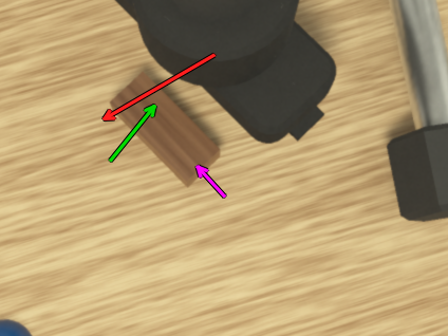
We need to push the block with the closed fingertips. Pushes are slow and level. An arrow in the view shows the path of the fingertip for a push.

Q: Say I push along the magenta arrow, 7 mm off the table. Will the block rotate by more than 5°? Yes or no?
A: No
